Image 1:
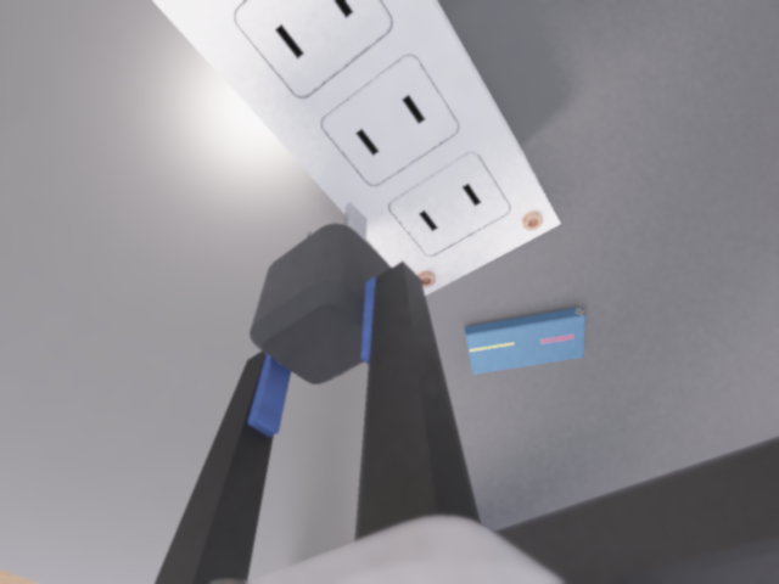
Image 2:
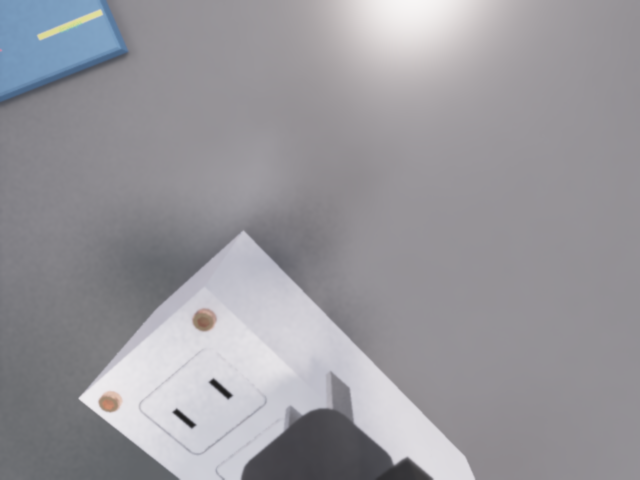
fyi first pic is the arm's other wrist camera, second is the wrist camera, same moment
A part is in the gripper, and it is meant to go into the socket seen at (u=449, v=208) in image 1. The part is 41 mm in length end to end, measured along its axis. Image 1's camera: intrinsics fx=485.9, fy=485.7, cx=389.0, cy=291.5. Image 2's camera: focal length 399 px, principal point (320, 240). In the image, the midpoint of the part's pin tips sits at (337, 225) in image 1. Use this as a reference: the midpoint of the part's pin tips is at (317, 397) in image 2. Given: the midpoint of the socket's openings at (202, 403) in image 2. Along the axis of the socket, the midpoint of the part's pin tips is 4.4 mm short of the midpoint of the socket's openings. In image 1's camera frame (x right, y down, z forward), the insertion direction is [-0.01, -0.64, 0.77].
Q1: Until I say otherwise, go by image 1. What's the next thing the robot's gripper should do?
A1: Turn the part 3° clockwise, as seen from its tail end. Move the part 0.0282 m to the right and 0.0011 m nearer to the camera. Then guide it straight in.
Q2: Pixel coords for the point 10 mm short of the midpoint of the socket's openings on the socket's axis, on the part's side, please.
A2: (454, 229)
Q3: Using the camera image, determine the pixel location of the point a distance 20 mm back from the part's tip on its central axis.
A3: (330, 275)
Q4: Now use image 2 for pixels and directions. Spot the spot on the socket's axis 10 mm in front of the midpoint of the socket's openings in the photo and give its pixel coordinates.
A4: (189, 435)
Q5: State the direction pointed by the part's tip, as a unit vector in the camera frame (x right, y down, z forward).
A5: [0.00, -0.28, 0.96]
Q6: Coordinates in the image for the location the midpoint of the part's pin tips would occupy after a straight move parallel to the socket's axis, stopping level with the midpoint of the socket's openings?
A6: (317, 385)
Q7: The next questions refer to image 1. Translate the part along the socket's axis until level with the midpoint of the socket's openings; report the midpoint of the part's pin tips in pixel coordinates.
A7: (338, 216)
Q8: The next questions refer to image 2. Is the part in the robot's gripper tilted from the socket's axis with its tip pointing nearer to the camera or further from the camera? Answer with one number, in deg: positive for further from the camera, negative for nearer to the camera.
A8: 0
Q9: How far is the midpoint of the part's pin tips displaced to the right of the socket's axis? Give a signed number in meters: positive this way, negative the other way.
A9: 0.0259
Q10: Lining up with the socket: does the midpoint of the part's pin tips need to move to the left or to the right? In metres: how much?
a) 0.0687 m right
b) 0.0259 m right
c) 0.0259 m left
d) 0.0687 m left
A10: c
